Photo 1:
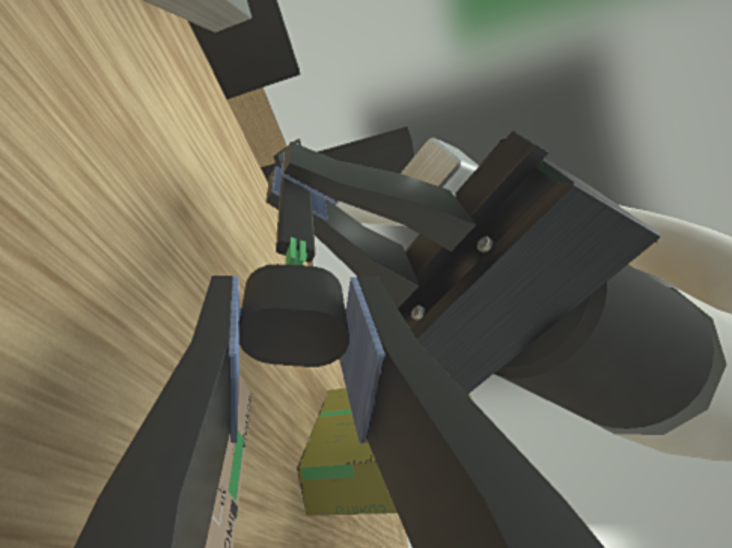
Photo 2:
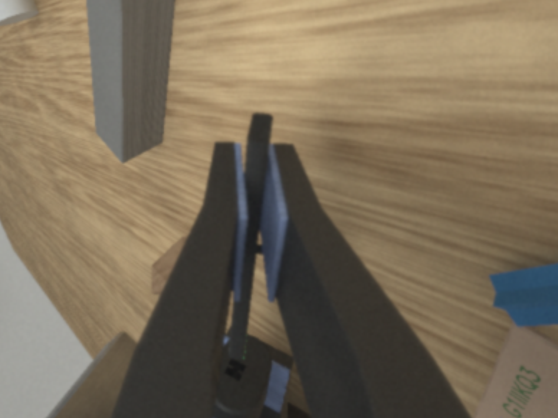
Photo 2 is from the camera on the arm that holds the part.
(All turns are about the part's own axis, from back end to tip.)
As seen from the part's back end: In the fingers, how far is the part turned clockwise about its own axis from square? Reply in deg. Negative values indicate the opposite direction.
11
